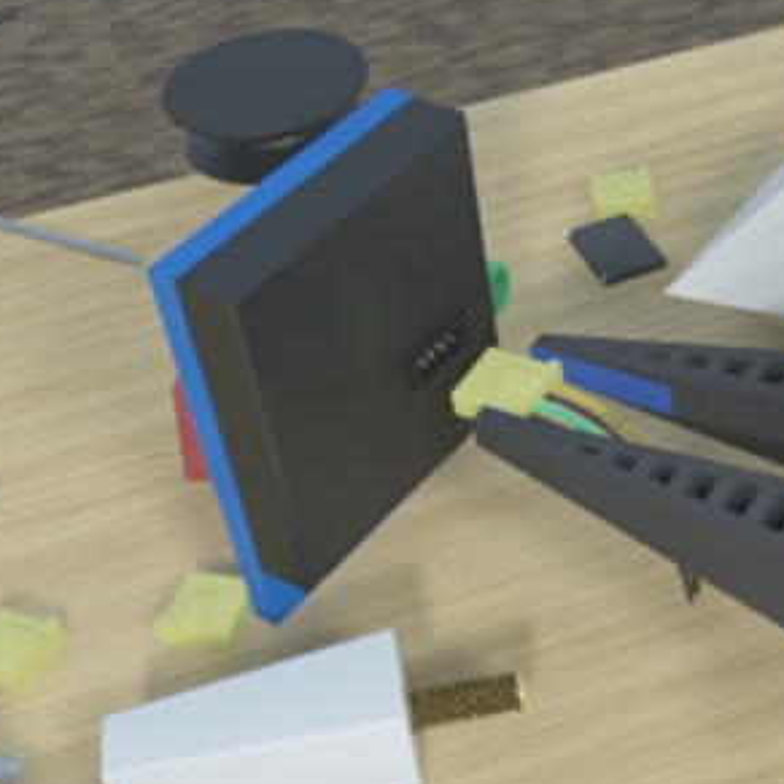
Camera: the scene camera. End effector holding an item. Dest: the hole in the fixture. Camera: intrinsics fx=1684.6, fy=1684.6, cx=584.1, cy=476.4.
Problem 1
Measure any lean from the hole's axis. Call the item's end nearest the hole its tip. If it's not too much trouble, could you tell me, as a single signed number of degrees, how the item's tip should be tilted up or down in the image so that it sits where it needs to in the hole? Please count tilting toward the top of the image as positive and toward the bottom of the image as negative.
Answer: +4°
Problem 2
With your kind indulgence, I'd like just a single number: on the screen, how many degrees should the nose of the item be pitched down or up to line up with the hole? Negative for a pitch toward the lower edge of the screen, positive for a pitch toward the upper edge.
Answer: +4°
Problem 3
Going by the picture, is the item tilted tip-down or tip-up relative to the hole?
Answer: tip-down
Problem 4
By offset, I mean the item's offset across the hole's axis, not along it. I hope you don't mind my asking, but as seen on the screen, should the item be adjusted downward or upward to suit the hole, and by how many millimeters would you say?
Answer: Upward, 3 mm
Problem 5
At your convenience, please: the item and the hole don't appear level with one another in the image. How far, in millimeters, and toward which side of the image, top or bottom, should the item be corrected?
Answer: Toward the top, 3 mm
